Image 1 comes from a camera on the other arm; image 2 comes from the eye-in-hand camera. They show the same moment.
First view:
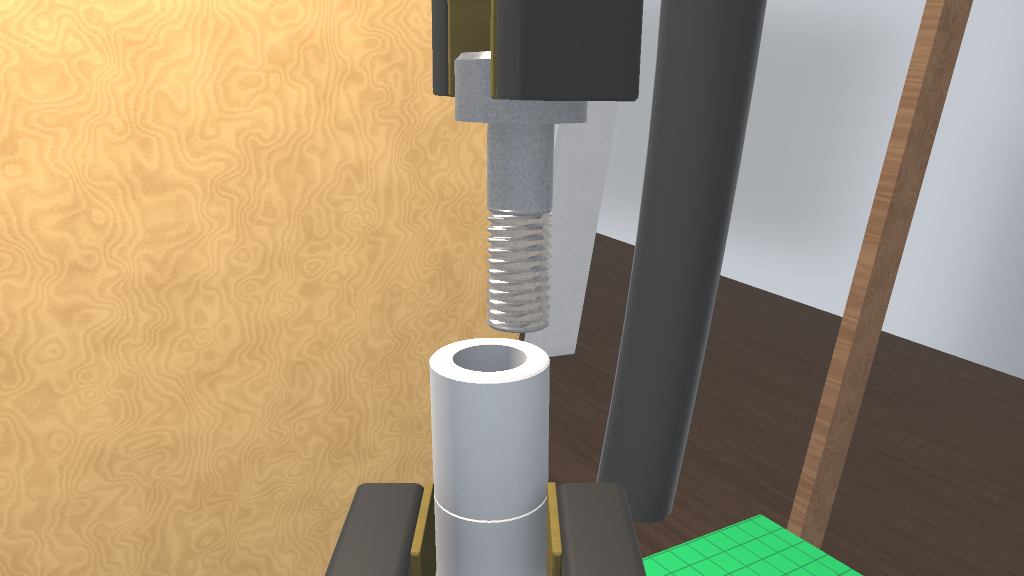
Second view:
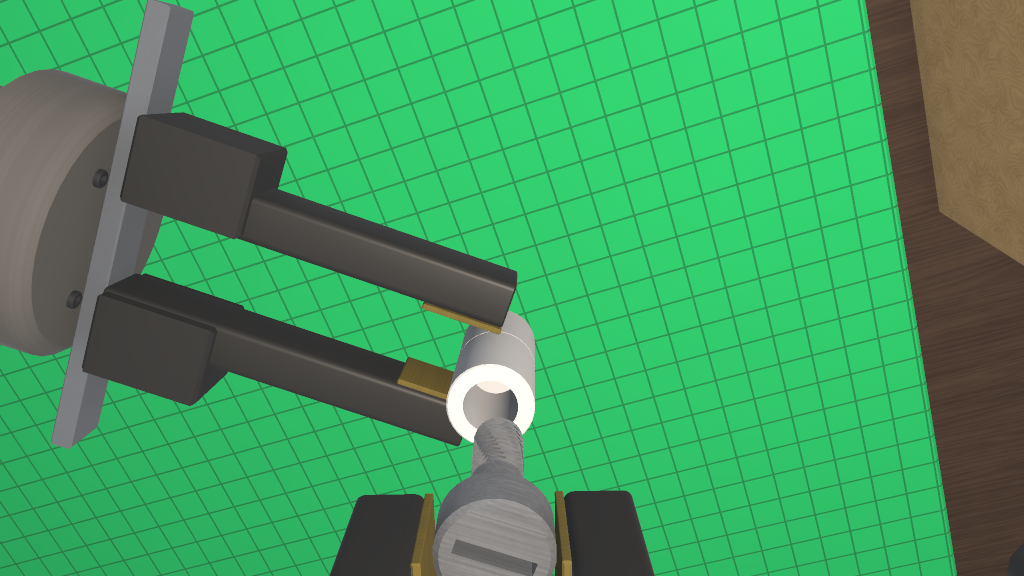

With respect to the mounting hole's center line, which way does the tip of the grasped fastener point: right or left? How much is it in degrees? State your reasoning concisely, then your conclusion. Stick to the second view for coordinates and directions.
Tip at [498, 439]
30 mm back along its center line: [496, 505]
If it were straight, that would be at [492, 502]
The difference has a component of 4.6 px right
At about 4.93 px/mm, that's 4.6 / 4.93 = 0.9 mm
Its rear end leans asin(0.9 / 30) = 2° that way, so its tip points left
=> left, 2 degrees

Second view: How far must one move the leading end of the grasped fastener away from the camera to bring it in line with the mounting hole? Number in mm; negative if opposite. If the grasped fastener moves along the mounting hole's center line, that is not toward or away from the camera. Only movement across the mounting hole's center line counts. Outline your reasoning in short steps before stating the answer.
The second view: tip at [498, 439], mounting hole at [490, 406]
The first view: tip at [518, 324], mounting hole at [489, 357]
Let g be the gap along the axis, d the offset away from the second view's camera, and s the offset to the right in the second view
s ≈ 2.9 mm
In the second view it looks 7.3 mm out along the axis: 0.39 g + 0.92 d - 0.02 s = 7.3
In the first view it looks 6.1 mm out along the axis: 0.93 g + 0.07 d + 0.36 s = 6.1
Solving: g = 5.0 mm, d = 5.9 mm
=> -5.9

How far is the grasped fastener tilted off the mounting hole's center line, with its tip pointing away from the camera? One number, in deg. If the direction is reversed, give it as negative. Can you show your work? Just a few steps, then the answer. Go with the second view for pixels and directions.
If it were straight, the grasped fastener would be seen about 25° from end-on
It's seen about 26° from end-on
Its rear end leans 26 - 25 = 1° farther from the camera, so its tip points closer to the camera
=> -1

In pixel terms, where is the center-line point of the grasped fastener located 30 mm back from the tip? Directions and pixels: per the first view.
[520, 160]

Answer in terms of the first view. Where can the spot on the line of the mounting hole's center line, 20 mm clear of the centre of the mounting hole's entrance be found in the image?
[488, 250]

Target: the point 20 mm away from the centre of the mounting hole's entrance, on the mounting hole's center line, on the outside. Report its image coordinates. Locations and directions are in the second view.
[485, 442]

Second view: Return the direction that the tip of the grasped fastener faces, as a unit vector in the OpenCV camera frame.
[0.00, -0.26, 0.96]

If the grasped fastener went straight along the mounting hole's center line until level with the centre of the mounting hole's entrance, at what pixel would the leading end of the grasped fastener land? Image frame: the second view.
[499, 430]

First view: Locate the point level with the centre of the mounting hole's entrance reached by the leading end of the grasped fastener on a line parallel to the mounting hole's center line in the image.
[518, 349]

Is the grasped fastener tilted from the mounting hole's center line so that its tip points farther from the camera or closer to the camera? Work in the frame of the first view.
closer

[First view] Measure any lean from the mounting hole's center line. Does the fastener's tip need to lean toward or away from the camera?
It needs to lean away from the camera.
